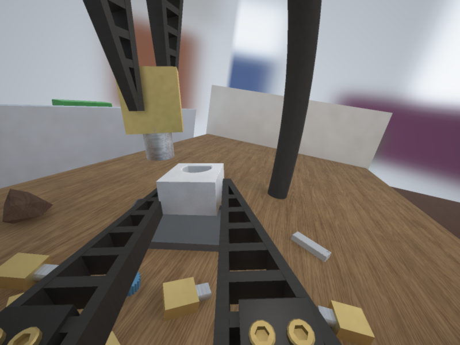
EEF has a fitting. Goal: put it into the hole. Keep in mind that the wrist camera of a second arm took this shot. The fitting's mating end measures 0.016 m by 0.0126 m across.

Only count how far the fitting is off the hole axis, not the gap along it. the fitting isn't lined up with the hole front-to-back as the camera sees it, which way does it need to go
forward, toward the camera
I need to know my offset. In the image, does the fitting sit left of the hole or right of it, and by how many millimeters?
Left of it, 20 mm
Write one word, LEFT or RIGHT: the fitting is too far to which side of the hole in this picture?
LEFT
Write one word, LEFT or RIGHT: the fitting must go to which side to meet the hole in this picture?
RIGHT
